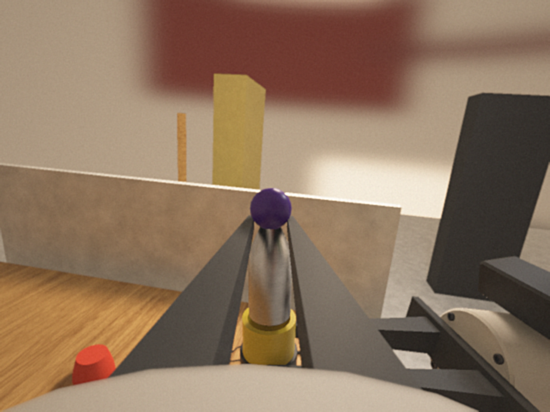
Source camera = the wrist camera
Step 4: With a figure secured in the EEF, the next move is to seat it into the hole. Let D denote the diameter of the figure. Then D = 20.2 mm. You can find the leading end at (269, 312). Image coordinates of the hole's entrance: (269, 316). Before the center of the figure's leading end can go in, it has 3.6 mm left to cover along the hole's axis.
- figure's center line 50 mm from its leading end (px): (270, 212)
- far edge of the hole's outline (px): (269, 304)
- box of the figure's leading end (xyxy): [249, 301, 289, 325]
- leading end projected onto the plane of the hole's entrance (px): (269, 319)
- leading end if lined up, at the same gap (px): (269, 310)
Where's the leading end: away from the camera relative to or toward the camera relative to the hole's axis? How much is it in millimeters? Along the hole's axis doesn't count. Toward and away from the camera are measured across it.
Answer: toward, 1.8 mm
